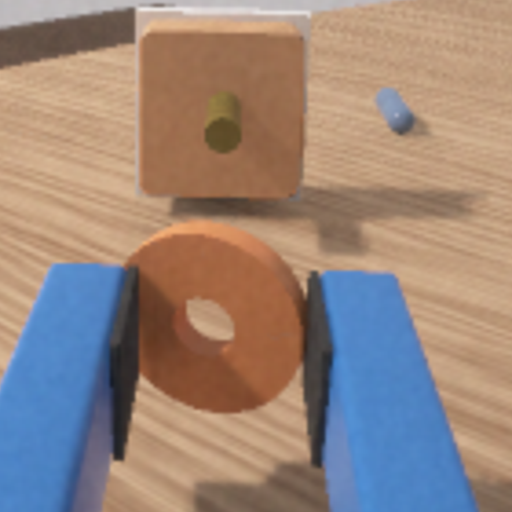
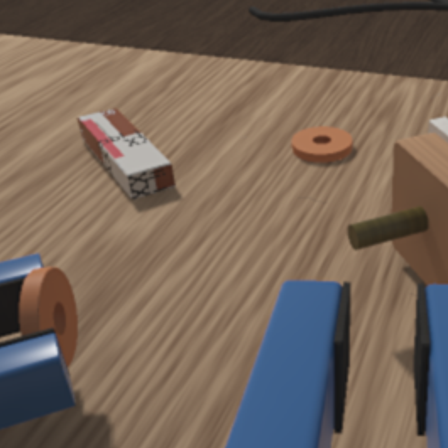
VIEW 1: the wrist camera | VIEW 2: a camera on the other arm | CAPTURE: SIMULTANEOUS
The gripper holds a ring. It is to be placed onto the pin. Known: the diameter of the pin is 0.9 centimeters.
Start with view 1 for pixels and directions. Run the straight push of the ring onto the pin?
No. Tilt the ring's rear end 19 degrees right and 3 degrees toward the camera, pivoting on its leading end. Shift the ring 0.07 cm toward the camera. Then slide it straight on.
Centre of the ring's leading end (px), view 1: (215, 312)
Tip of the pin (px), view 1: (223, 135)
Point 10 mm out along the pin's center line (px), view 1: (222, 147)
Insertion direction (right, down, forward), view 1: [0.02, -0.37, 0.93]
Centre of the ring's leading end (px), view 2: (59, 318)
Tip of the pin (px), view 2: (352, 237)
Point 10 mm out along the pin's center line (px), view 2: (325, 245)
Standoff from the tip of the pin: 9.21 cm
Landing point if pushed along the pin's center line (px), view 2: (352, 239)
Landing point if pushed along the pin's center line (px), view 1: (223, 138)
